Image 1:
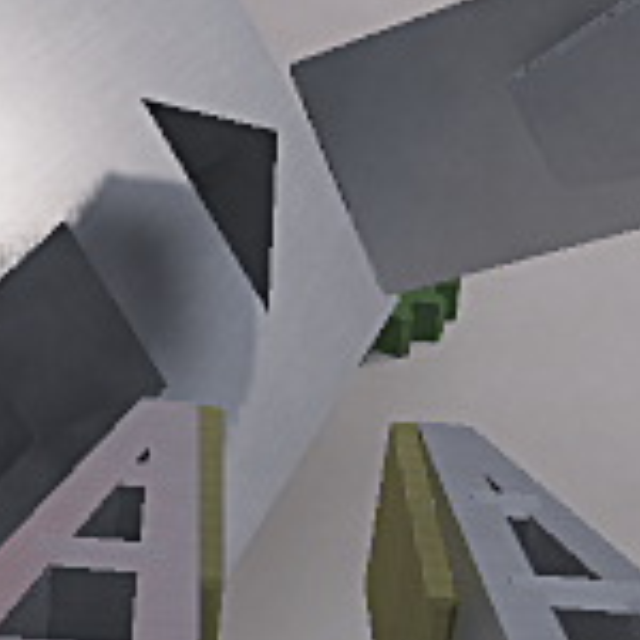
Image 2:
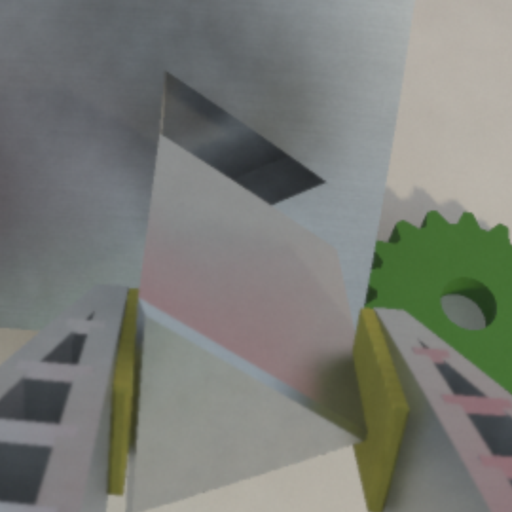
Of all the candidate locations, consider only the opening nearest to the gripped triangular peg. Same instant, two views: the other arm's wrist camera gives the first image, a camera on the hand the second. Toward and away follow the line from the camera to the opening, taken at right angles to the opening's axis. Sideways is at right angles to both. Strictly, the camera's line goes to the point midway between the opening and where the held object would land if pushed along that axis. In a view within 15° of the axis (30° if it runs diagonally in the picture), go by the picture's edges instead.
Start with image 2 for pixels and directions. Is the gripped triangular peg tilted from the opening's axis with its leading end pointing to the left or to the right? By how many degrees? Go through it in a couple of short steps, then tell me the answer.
Leading end at (214, 235)
30 mm back along its center line: (214, 340)
If it were straight, that would be at (216, 317)
The difference has a component of 3.2 px to the left
At about 7.28 px/mm, that's 3.2 / 7.28 = 0.4 mm
Its tail end leans asin(0.4 / 30) = 1° that way, so its leading end points to the right
So: Right, 1°
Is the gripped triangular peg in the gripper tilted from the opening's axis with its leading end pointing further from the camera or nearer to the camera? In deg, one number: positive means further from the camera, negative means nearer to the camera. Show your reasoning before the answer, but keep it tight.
If it were straight, the gripped triangular peg would be seen about 22° from end-on
It's seen about 29° from end-on
Its tail end leans 29 - 22 = 7° further from the camera, so its leading end points nearer to the camera
So: -7
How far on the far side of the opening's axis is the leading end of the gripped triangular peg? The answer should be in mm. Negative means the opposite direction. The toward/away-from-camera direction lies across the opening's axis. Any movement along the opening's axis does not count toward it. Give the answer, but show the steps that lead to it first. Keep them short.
Image 2: leading end at (214, 235), opening at (214, 171)
Image 1: leading end at (354, 158), opening at (231, 180)
Let g be the gap along the axis, d the offset away from image 2's camera, and s the offset to the right in image 2
s ≈ -0.3 mm
In image 2 it looks 10.6 mm out along the axis: 0.31 g + 0.95 d = 10.6
In image 1 it looks 17.2 mm out along the axis: 0.88 g + 0.15 d + 0.46 s = 17.2
Solving: g = 18.8 mm, d = 5.0 mm
So: 5.0
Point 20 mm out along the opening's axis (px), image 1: (343, 125)
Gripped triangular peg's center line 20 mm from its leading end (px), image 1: (485, 116)
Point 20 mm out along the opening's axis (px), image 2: (215, 209)
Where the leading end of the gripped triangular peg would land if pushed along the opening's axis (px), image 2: (213, 196)
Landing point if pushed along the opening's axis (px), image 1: (248, 208)
